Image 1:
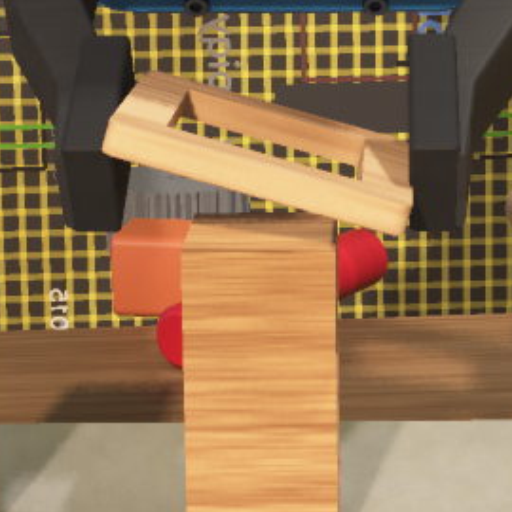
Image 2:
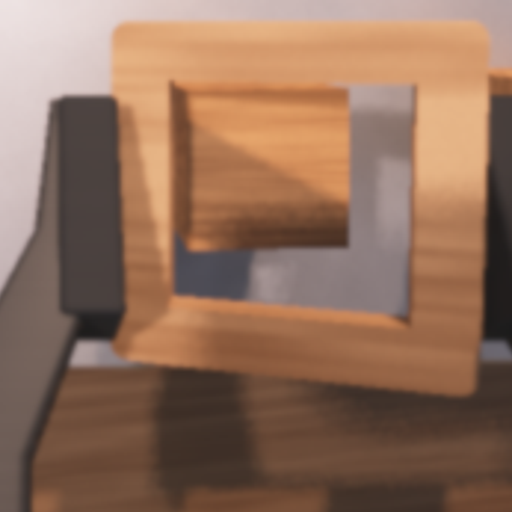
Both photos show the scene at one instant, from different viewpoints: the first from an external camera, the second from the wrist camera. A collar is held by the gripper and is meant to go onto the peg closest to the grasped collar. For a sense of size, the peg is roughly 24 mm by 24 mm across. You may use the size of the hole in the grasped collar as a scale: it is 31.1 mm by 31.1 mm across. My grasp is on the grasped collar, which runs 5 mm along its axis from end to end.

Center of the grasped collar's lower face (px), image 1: [262, 161]
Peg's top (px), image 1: [262, 231]
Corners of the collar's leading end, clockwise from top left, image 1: [141, 94], [402, 168], [403, 239], [98, 153]
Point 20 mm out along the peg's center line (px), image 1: [260, 110]
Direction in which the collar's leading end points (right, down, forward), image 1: [-0.28, 0.95, 0.15]
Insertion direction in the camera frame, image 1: [0.01, 0.99, 0.16]
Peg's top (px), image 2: [268, 169]
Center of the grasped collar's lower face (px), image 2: [287, 193]
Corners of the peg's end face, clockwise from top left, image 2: [187, 90], [349, 88], [349, 248], [188, 250]
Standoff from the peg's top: 11.2 mm
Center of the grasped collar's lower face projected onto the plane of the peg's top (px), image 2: [267, 180]
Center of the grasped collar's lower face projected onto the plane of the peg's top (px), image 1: [263, 229]
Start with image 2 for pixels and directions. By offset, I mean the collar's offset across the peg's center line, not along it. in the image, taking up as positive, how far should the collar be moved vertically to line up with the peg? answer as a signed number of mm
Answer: +1.5 mm
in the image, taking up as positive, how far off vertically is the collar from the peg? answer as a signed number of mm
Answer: -1.5 mm
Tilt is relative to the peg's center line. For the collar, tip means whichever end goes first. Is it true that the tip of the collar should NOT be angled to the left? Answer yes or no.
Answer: no
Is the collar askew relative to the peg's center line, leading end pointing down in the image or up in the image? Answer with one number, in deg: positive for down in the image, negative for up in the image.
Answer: 0
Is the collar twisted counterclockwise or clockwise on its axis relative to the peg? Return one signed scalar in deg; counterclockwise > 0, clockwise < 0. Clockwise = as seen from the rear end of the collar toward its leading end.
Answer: -1
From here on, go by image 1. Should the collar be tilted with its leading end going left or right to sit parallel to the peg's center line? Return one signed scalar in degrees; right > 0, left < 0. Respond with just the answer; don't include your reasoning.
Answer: 16
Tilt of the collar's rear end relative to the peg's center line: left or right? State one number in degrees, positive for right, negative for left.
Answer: 16
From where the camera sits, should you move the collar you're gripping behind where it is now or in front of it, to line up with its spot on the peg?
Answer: In front
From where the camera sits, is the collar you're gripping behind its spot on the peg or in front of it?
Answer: Behind
